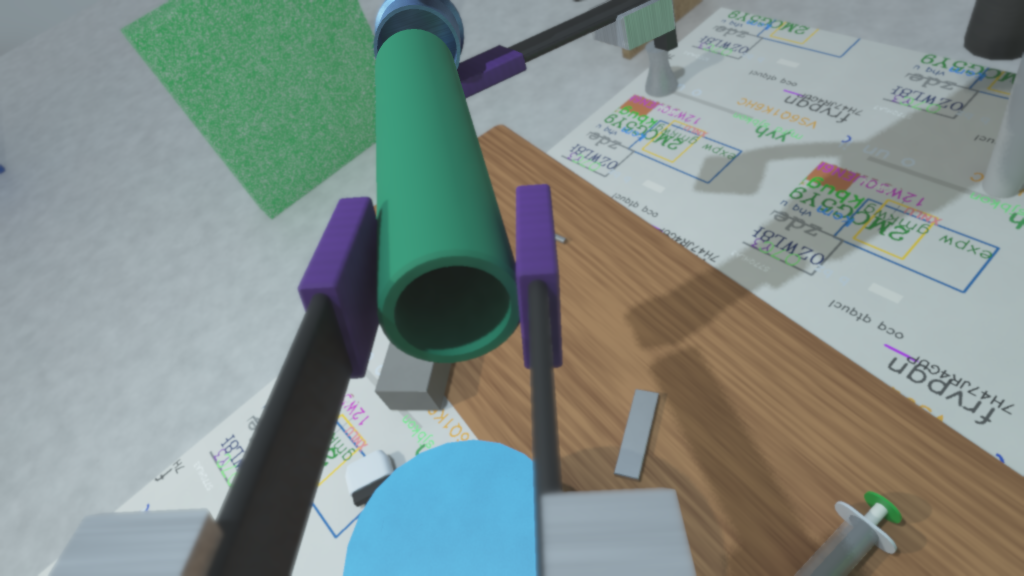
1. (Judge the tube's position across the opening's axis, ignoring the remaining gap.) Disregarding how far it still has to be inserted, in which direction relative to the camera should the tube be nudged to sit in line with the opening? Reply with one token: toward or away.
toward
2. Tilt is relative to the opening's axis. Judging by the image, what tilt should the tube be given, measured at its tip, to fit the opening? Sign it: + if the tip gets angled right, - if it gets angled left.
6°
